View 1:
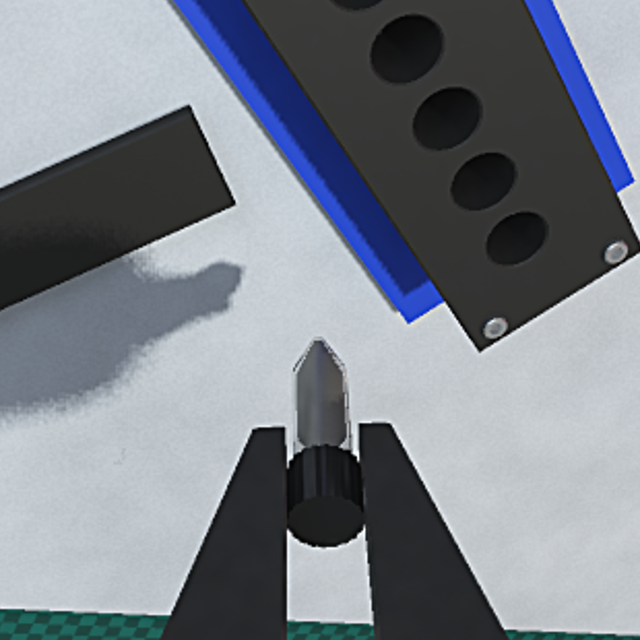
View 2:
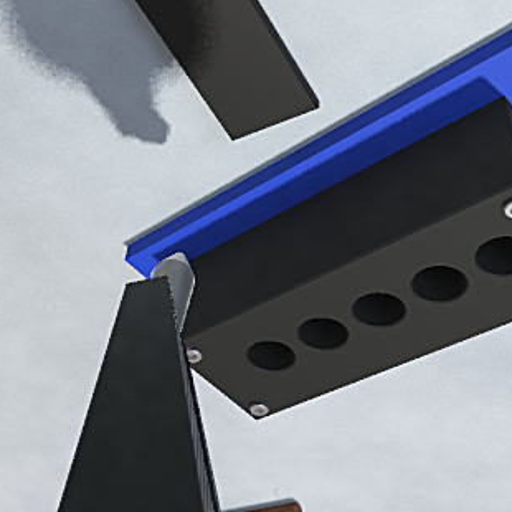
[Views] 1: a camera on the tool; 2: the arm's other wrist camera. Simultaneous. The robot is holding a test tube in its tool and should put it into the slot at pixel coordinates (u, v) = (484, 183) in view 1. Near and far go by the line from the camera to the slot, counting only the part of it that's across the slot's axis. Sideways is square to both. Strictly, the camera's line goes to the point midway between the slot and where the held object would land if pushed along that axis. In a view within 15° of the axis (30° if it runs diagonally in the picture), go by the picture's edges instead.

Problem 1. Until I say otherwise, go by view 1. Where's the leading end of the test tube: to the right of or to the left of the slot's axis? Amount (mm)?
41.4 mm left

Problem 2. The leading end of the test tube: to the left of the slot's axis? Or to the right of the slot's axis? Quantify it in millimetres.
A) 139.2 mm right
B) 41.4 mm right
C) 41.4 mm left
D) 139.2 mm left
C

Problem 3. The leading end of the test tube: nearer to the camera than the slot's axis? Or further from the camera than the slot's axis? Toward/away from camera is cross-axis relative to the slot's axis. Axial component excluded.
Further

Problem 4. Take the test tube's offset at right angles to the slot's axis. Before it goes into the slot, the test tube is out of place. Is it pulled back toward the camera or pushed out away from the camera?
Pushed out

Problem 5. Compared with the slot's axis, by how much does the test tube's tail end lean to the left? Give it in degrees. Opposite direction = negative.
13
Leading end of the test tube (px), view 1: (318, 341)
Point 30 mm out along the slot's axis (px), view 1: (557, 280)
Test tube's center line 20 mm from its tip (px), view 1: (321, 416)
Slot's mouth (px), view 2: (322, 334)
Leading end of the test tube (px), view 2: (179, 256)
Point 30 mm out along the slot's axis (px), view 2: (323, 439)
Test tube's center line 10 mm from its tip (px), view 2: (172, 279)
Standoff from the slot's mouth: 0.5 mm
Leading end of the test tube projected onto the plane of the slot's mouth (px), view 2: (180, 255)
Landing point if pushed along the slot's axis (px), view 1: (317, 340)

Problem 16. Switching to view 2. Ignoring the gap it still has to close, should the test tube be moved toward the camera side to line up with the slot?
No

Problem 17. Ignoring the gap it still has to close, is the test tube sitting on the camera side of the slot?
Yes
